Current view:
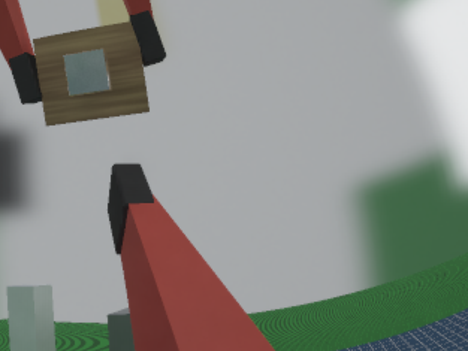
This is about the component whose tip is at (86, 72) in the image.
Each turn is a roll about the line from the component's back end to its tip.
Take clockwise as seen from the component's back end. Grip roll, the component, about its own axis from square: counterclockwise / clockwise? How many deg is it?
9° counterclockwise
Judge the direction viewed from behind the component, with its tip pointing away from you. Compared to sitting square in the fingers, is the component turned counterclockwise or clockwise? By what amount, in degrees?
9° counterclockwise
